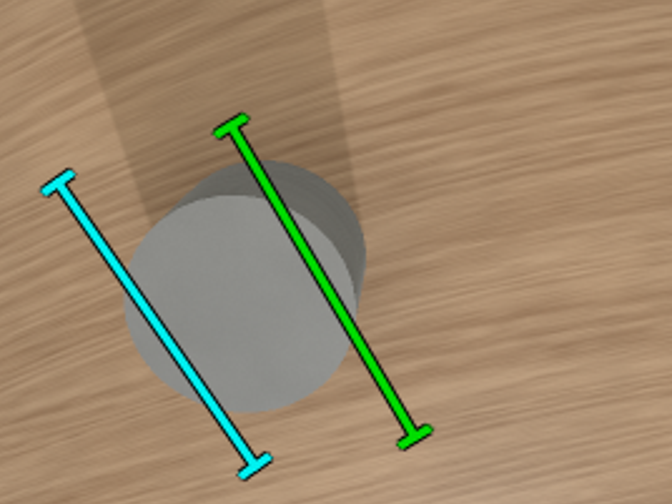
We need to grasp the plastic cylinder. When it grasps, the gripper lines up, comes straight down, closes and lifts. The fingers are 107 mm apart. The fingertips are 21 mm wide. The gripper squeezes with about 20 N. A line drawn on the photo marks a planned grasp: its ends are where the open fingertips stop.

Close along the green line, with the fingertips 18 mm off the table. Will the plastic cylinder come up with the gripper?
Yes.
